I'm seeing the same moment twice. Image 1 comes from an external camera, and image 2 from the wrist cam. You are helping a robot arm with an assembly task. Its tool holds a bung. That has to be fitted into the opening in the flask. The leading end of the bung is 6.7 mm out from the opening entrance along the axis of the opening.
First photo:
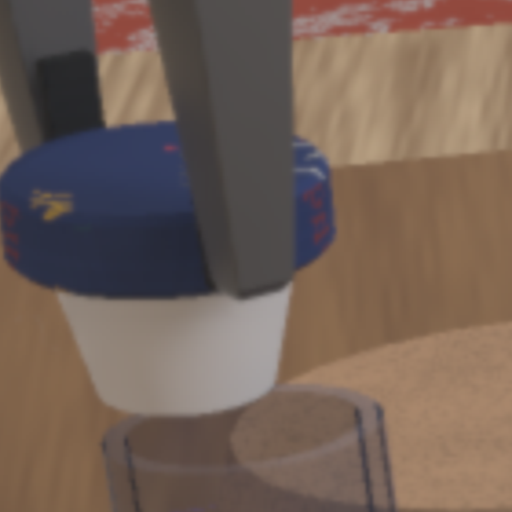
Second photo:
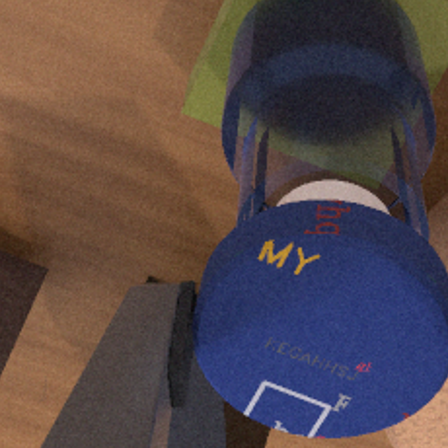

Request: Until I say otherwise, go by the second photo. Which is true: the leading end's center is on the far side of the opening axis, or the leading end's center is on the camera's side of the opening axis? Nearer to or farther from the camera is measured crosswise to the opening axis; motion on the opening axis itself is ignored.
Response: camera's side
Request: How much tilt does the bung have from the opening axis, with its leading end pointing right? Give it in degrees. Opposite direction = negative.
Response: 4
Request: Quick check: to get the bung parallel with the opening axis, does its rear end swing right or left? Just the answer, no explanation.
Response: right
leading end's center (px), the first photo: [187, 385]
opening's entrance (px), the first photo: [243, 427]
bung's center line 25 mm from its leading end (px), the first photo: [163, 176]
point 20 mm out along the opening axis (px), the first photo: [217, 262]
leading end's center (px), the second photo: [331, 232]
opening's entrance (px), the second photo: [332, 239]
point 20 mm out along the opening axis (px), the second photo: [334, 317]
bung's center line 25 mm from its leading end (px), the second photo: [323, 340]
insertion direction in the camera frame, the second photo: [-0.01, -0.45, 0.89]
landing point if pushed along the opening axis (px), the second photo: [330, 208]
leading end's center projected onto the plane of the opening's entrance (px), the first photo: [195, 440]
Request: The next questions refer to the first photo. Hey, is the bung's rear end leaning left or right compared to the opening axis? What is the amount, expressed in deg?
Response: right, 2°
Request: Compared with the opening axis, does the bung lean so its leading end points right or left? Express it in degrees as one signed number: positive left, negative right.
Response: 2
